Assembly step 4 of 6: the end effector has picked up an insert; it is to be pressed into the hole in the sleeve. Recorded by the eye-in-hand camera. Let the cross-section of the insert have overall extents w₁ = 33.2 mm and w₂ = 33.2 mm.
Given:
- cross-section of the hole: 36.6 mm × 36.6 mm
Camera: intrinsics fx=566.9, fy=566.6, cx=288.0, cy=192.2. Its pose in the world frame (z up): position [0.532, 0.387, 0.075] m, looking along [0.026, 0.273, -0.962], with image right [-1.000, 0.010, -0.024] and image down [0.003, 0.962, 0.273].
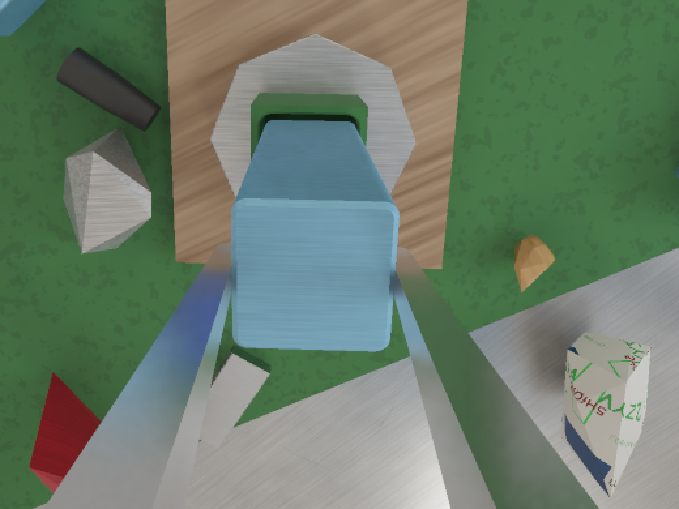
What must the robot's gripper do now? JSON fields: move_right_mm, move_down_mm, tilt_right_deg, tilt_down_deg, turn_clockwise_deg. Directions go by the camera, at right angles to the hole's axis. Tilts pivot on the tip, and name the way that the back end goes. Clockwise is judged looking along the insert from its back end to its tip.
{"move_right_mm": -0.5, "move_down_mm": -0.2, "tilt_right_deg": 0, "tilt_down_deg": 0, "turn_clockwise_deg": 0}
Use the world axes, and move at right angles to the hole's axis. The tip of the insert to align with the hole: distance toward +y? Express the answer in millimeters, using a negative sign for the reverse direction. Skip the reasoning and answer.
-0.2
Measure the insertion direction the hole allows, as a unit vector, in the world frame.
[0.00, 0.00, -1.00]
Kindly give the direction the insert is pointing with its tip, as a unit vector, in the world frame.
[0.00, -0.01, -1.00]
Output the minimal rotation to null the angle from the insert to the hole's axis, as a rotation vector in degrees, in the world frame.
[0, 0, 0]
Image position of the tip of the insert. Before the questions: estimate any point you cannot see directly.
(309, 164)
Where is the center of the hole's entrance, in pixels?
(307, 163)
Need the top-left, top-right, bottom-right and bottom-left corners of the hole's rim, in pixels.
(259, 113), (359, 115), (354, 210), (259, 208)
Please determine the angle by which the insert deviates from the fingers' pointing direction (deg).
2°
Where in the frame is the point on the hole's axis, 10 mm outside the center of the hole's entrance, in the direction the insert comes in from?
(308, 169)
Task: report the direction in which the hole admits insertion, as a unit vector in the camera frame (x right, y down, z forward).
[0.02, -0.27, 0.96]
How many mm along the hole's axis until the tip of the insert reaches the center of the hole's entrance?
Hard to tell when looking along the axis: roughly 0 to 10 mm. A look from the side would help.
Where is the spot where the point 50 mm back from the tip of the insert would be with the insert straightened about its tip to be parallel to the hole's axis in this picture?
(311, 203)
